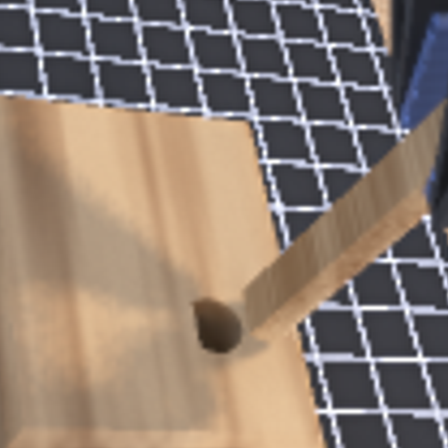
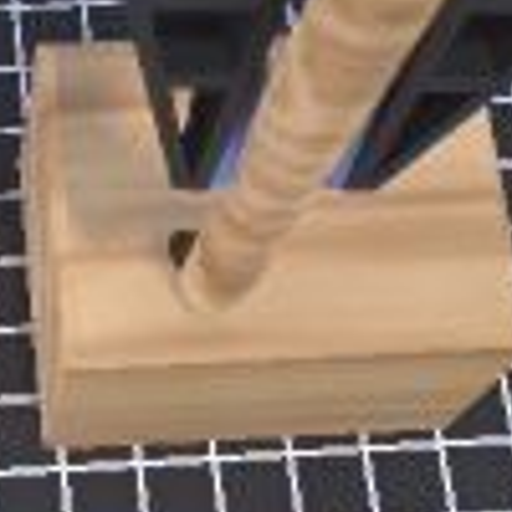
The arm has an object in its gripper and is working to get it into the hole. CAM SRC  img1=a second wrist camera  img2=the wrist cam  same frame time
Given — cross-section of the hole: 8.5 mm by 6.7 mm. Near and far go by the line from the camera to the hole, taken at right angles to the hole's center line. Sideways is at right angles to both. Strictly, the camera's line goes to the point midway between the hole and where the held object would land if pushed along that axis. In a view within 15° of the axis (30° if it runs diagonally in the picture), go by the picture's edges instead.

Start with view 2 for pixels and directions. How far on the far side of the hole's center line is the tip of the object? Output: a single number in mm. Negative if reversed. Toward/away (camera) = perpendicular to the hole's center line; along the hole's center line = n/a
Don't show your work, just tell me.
-4.9
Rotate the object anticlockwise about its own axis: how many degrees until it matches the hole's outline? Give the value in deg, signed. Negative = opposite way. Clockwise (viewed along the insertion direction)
+1.3
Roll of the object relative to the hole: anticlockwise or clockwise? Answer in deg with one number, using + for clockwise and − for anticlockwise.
+1.3
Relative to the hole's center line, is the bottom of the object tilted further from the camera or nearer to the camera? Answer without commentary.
further
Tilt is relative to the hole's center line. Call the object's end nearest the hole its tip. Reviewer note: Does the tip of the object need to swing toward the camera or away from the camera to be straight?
The tip needs to swing 7.1° toward the camera.
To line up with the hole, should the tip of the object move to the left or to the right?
left
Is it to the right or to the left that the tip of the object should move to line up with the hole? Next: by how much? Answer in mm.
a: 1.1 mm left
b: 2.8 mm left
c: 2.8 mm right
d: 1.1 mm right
b
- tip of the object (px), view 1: (261, 314)
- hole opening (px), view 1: (213, 325)
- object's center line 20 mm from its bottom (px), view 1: (347, 237)
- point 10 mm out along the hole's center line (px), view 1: (243, 285)
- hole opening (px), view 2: (204, 248)
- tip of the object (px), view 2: (215, 281)
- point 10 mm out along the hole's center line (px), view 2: (220, 213)
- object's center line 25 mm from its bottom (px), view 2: (252, 215)
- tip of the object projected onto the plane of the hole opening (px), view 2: (210, 292)
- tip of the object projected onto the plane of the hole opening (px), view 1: (251, 327)
